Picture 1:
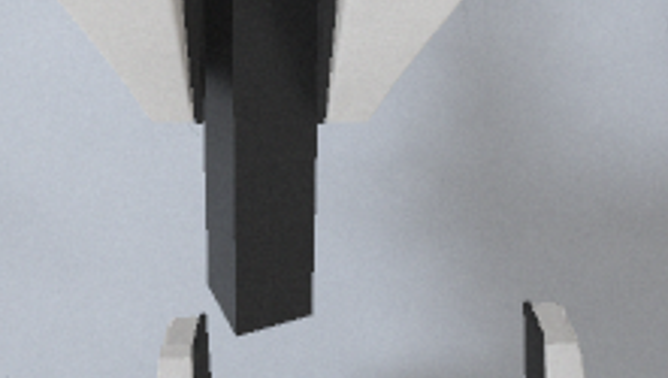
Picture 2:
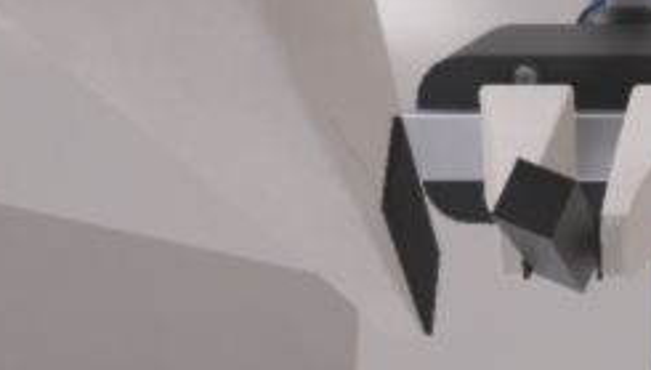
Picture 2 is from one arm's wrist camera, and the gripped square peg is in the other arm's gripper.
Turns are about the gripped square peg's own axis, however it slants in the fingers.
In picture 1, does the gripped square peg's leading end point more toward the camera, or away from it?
away

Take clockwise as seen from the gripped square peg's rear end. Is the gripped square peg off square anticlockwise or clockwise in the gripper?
anticlockwise

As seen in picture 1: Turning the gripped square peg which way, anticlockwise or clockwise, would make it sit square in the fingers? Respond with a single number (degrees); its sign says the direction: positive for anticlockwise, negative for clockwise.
-22
